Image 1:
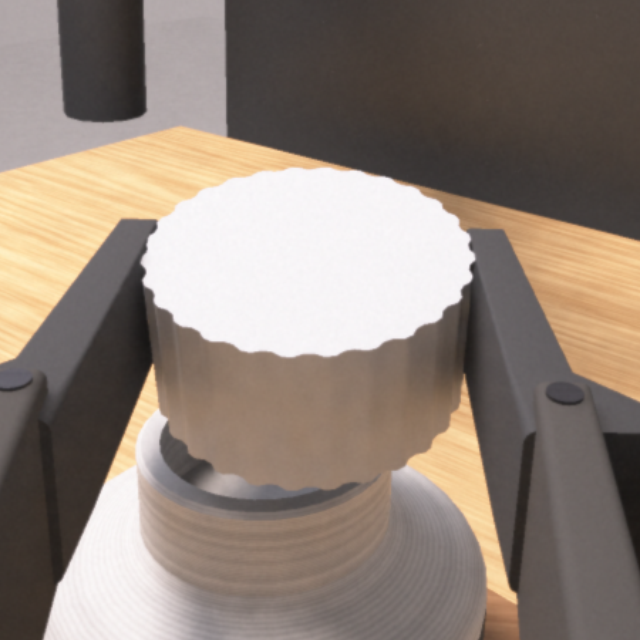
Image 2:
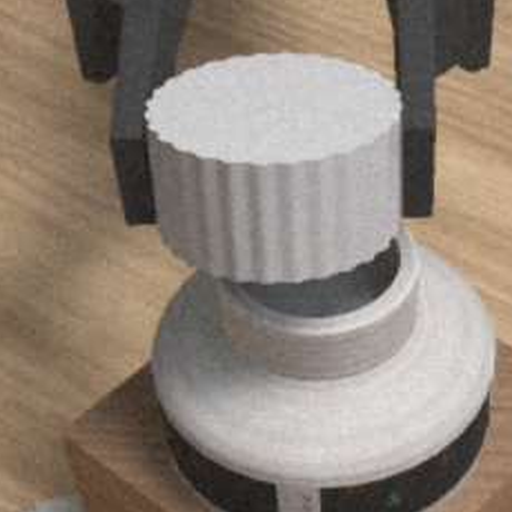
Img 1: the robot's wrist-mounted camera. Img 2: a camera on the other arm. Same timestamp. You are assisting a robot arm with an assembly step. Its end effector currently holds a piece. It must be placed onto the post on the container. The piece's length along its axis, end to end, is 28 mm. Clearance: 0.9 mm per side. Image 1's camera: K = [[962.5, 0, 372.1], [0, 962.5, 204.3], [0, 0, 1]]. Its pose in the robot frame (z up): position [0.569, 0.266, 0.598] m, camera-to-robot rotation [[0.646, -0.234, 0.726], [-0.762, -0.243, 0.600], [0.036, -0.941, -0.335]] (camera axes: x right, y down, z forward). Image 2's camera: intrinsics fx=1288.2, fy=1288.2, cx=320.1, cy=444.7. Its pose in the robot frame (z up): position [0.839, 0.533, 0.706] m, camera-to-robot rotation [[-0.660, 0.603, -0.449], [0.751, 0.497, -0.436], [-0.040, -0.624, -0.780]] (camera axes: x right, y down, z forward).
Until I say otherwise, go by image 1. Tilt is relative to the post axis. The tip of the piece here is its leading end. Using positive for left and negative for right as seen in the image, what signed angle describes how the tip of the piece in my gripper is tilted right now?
-2°

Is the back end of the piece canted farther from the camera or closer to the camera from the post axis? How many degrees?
Closer, 12°

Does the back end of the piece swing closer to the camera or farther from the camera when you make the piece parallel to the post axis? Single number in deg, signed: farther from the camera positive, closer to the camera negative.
+12

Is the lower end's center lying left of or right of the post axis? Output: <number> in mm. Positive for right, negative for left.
+8

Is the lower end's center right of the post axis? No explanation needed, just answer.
Yes
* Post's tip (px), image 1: [266, 434]
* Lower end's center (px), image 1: [311, 373]
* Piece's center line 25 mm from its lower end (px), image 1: [309, 261]
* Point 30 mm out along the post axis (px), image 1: [266, 287]
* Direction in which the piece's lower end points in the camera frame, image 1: [-0.02, 0.85, 0.52]
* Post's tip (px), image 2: [317, 258]
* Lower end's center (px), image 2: [279, 218]
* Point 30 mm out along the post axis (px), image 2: [312, 156]
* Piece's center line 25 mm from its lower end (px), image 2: [274, 115]
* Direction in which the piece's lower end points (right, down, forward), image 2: [0.02, 0.77, 0.63]
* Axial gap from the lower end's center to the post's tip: 13 mm
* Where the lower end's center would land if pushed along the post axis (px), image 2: [283, 260]
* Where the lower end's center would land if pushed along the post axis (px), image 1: [310, 434]
